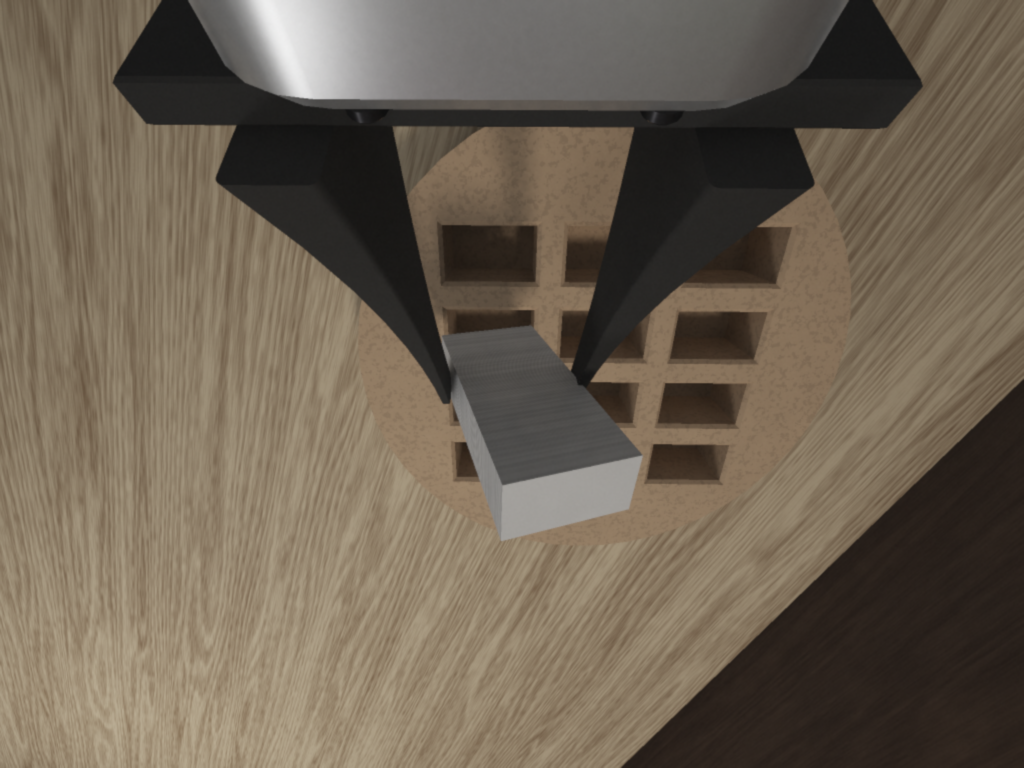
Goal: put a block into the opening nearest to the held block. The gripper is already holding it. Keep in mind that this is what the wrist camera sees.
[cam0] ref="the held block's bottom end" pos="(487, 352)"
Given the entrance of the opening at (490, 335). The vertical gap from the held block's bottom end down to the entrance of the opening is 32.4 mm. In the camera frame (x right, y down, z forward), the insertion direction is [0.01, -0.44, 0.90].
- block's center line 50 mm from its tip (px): (525, 417)
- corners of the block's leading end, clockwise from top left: (441, 335), (531, 325), (528, 367), (444, 379)
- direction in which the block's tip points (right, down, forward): [-0.30, -0.51, 0.81]
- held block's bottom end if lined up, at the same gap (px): (487, 359)
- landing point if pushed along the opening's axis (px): (491, 329)
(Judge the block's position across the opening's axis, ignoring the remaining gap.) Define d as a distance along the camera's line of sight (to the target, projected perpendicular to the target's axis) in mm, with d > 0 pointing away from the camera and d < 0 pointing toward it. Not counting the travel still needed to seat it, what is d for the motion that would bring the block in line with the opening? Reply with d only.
3.4
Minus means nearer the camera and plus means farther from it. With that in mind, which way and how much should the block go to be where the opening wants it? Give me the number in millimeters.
+3.4 mm
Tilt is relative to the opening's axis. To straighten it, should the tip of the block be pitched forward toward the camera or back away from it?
The tip should be pitched back away from the camera.
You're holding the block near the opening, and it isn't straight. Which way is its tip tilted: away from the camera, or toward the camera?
toward
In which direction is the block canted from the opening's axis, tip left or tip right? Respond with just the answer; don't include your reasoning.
left
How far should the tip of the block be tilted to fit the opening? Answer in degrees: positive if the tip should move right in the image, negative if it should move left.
+19°
